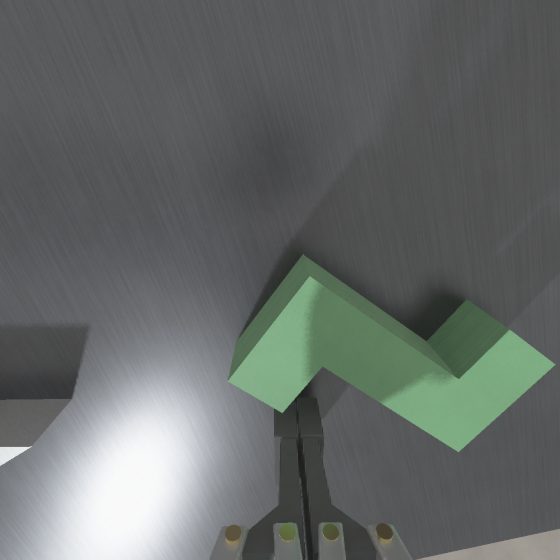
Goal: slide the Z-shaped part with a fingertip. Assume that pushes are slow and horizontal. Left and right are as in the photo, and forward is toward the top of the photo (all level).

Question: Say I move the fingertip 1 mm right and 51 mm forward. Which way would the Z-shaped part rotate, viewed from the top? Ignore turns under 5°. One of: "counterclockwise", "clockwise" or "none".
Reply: clockwise

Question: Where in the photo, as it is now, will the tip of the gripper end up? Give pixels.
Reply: (300, 319)

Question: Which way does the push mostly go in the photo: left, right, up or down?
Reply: up

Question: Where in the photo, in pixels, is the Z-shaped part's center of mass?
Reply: (380, 352)

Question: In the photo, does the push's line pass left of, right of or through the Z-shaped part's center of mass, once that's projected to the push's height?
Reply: Left of it
